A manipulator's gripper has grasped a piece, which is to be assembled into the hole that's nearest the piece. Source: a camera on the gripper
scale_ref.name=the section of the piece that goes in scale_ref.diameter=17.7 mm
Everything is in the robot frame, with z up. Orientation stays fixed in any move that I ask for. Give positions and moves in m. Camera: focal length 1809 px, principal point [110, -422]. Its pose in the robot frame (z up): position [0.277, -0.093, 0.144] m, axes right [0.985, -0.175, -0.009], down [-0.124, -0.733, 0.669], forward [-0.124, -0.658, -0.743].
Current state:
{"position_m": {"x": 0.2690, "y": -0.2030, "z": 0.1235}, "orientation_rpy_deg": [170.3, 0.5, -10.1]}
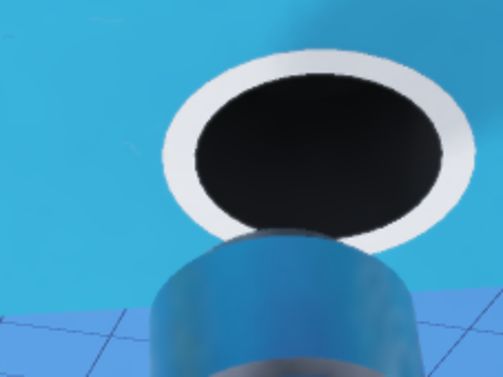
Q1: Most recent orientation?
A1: [170.3, 0.5, -10.1]
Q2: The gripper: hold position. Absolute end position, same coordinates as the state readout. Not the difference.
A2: {"x": 0.2690, "y": -0.2030, "z": 0.1235}
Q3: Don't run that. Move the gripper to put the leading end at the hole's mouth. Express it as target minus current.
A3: {"x": 0.0032, "y": -0.0038, "z": -0.0115}
